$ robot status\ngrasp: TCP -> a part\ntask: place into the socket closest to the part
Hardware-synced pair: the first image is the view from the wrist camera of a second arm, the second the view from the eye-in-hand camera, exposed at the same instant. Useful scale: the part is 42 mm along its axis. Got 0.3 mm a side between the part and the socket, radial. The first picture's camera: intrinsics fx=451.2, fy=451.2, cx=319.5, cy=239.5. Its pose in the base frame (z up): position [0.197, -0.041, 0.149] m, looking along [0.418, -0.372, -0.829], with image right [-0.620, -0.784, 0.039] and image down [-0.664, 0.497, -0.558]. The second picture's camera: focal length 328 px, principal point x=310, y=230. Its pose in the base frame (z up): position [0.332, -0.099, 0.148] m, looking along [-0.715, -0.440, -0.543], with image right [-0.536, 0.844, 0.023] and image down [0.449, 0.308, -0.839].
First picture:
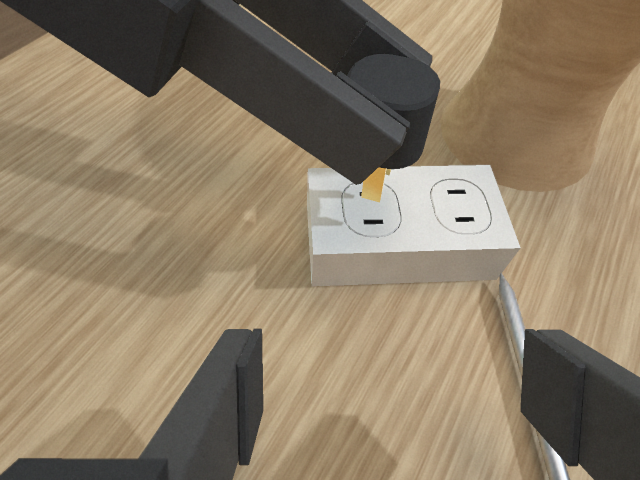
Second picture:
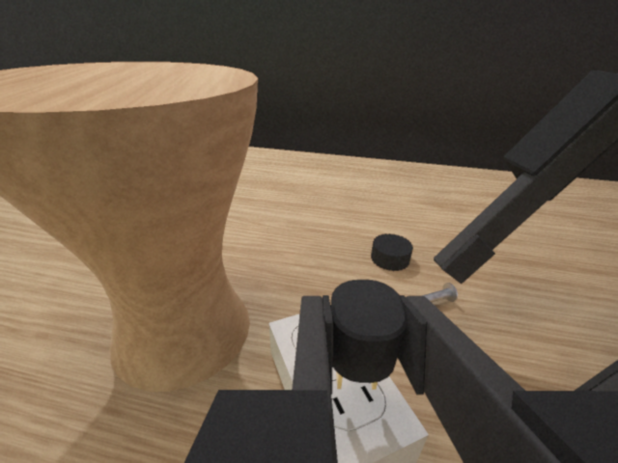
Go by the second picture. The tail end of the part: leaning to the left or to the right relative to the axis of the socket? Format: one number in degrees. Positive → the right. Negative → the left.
0
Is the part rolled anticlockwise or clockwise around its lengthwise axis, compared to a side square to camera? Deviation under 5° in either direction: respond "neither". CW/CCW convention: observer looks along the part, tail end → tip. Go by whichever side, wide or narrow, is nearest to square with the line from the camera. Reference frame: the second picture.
anticlockwise
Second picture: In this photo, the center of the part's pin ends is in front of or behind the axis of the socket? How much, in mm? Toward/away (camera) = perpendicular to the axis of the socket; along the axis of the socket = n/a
0.0 mm
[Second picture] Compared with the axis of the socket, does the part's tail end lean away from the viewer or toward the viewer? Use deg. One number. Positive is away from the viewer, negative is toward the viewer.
-2
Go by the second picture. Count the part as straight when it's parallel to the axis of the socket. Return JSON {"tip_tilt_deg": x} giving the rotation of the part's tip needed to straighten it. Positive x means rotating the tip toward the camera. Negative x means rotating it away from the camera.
{"tip_tilt_deg": 2}
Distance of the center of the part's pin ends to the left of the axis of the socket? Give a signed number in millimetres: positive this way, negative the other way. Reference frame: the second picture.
0.2
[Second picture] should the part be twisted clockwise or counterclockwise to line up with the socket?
counterclockwise
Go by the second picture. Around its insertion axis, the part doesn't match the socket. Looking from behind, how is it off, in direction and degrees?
Clockwise by 23°
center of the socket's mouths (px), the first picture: x=371, y=207
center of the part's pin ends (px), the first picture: x=376, y=185
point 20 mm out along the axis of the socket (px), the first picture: x=379, y=169
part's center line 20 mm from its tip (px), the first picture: x=383, y=140
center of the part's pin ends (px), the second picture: x=355, y=381
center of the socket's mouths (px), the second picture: x=353, y=399
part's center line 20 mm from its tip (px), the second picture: x=361, y=348
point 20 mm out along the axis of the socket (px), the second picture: x=358, y=368
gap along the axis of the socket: 11.8 mm
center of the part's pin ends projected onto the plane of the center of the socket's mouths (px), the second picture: x=352, y=399
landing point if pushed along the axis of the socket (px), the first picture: x=371, y=207
